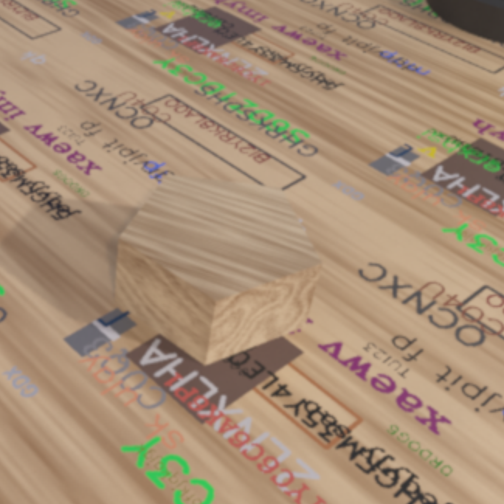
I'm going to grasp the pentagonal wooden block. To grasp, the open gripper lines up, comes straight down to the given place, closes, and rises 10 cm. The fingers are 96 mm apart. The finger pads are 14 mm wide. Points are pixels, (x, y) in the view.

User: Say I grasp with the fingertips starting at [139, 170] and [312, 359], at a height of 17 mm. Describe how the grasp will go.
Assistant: It's held firmly, and lifts cleanly.
